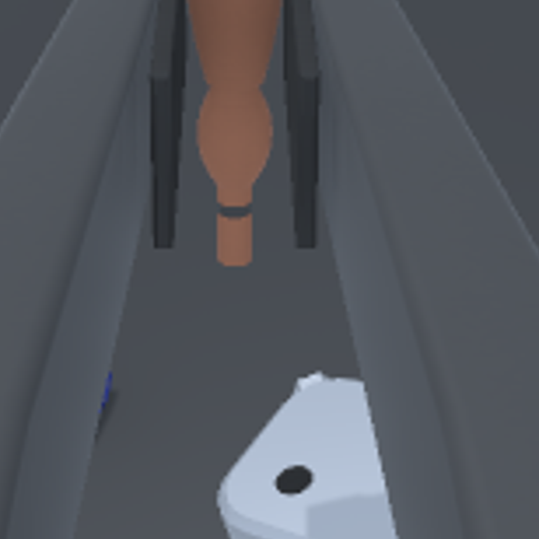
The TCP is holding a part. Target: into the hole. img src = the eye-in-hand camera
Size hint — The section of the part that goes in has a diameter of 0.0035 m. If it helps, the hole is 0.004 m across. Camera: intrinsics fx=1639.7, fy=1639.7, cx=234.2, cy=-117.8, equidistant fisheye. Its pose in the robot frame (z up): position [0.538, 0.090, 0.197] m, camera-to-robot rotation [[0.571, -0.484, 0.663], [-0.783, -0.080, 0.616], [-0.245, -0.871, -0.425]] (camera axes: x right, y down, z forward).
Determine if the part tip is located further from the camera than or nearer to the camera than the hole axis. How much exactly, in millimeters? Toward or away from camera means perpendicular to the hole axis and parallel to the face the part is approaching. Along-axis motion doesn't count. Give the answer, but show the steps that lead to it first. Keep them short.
Tip at [234, 258], hole at [294, 480]
Gap along the axis ≈ 29.5 mm
Pushed straight in, it lands at [300, 454]
Its miss has a component of 22.3 px further from the camera
Scale that way ≈ 6.33 px/mm
Offset = 22.3 / 6.33 = 3.5 mm
Final answer: further, 3.5 mm
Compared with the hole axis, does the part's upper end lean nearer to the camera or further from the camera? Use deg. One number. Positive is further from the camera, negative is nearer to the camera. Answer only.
+6
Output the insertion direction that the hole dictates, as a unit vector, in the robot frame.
[0.00, 0.00, -1.00]
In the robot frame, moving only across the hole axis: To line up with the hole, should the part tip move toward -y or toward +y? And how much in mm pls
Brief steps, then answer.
Move to the right ≈ -1.5 mm, along [0.74, -0.67, 0.00]
Move further from the camera ≈ -3.5 mm, along [0.67, 0.74, 0.00]
y: -1.5 × -0.67 + -3.5 × 0.74 = -1.6 mm
Final answer: -y, 1.6 mm
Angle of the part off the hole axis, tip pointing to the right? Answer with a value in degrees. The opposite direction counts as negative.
-16
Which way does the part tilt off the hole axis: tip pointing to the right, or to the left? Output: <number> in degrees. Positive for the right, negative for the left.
-16
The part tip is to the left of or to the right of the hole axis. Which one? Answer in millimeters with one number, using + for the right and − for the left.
+1.5
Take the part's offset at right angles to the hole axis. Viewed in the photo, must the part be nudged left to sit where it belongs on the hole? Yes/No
Yes
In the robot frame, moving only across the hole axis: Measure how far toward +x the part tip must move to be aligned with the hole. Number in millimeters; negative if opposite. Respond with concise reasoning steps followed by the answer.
Move to the right ≈ -1.5 mm, along [0.74, -0.67, 0.00]
Move further from the camera ≈ -3.5 mm, along [0.67, 0.74, 0.00]
x: -1.5 × 0.74 + -3.5 × 0.67 = -3.5 mm
Final answer: -3.5
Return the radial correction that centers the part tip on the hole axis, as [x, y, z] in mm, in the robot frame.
[-3.5, -1.6, 0.0]
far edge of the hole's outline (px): [290, 468]
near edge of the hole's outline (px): [298, 492]
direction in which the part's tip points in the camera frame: [0.00, 0.96, 0.29]
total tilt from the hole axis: 17 degrees
